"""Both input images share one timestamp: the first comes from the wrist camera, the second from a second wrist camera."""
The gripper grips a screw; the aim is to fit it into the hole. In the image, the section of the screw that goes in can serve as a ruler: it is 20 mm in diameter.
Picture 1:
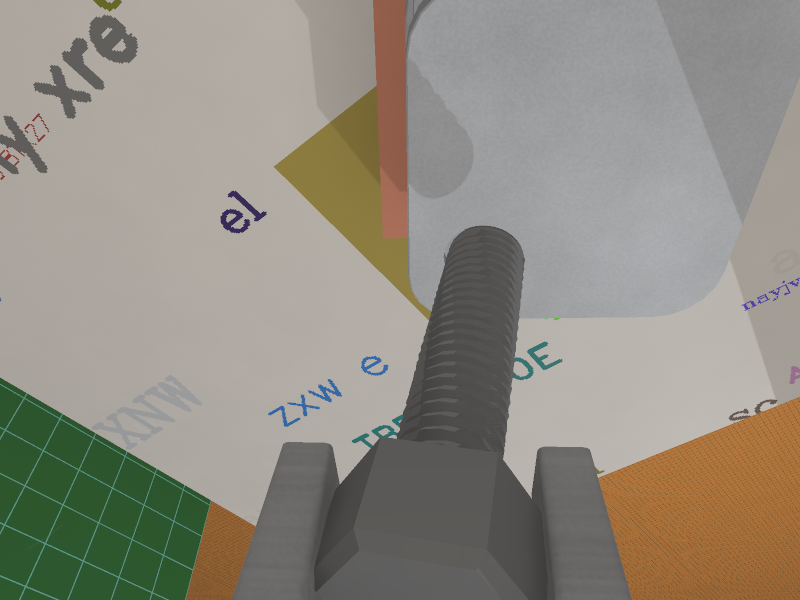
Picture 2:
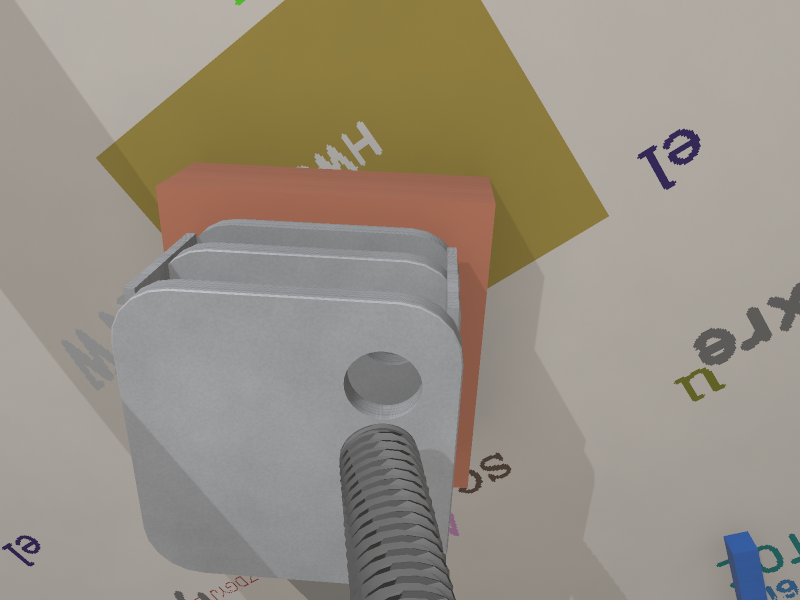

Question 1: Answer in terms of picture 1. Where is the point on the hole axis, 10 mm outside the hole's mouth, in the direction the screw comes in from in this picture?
(483, 277)
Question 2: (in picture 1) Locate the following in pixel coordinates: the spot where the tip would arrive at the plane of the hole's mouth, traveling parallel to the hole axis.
(480, 225)
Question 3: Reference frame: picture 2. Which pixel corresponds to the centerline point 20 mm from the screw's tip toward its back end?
(388, 513)
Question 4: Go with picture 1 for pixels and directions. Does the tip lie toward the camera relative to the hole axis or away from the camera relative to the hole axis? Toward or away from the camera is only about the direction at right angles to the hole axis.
toward
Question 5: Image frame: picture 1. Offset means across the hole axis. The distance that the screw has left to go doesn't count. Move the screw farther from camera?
Yes
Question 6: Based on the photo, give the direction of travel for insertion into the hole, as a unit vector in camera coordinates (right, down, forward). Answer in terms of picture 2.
[0.06, -0.42, 0.91]
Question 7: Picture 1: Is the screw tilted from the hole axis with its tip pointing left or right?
right
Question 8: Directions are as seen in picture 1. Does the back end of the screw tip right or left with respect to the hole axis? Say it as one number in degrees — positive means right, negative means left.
-11
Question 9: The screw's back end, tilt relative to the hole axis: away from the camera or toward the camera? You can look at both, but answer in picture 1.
toward
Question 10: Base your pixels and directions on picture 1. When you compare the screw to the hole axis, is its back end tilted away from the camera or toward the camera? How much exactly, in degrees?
4 deg toward
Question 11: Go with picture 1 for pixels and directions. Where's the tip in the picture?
(486, 257)
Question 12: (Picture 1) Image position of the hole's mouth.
(480, 256)
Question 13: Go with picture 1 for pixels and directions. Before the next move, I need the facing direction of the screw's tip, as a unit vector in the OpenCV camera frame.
[0.20, -0.61, 0.77]
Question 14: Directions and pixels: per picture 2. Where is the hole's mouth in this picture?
(382, 386)
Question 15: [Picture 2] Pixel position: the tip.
(378, 453)
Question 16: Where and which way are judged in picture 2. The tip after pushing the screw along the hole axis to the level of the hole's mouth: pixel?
(383, 419)
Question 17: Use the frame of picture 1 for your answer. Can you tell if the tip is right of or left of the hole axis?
right
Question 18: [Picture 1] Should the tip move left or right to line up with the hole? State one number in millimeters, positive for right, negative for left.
-1.5
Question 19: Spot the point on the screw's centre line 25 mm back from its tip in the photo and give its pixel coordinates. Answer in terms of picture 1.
(474, 317)
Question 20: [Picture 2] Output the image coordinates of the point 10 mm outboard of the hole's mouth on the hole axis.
(379, 407)
